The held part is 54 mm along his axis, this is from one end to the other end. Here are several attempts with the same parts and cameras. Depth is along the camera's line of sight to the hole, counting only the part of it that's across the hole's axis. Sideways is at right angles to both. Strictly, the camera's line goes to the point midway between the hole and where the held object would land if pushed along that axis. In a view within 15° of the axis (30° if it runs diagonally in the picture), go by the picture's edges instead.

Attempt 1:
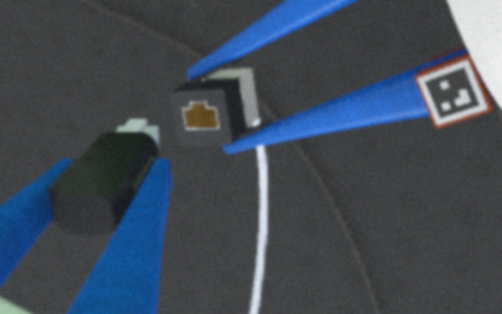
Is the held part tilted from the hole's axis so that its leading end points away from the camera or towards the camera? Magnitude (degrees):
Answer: 14 degrees away
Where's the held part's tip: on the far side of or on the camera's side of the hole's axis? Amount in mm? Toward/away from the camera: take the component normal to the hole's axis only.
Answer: 3 mm to the far side
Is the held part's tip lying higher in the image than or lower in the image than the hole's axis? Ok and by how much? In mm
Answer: 7 mm higher
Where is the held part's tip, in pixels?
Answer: (139, 136)

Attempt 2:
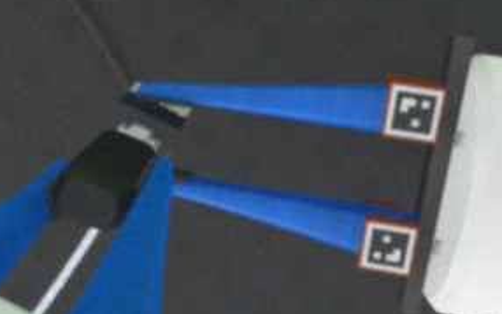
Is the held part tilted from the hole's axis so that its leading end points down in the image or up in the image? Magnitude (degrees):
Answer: 3 degrees down
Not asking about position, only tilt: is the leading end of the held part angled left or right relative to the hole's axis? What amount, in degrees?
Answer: 1 degree left
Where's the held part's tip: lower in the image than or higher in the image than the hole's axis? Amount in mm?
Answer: 2 mm higher
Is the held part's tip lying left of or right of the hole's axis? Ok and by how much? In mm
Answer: 1 mm right
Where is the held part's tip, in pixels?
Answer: (134, 143)

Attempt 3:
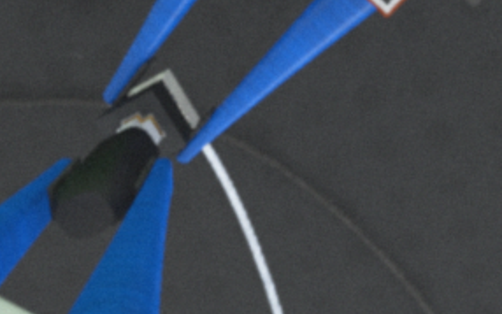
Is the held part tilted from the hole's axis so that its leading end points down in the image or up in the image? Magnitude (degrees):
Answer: 0 degrees
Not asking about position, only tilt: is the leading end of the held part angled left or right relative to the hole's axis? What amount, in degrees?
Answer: 0 degrees
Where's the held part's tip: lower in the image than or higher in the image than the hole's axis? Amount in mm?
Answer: 0 mm
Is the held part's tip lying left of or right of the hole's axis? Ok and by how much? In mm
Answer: 0 mm
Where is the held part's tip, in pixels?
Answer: (139, 136)

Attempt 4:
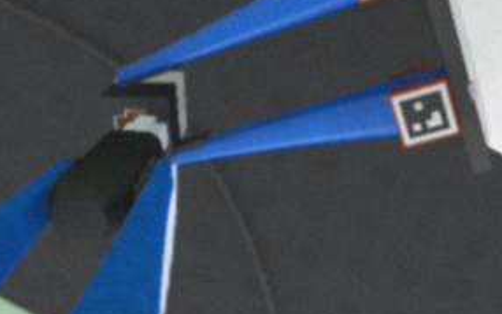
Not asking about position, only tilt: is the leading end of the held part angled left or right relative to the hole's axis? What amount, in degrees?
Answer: 4 degrees right
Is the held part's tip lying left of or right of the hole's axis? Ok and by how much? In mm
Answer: 4 mm right
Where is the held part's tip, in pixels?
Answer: (148, 133)
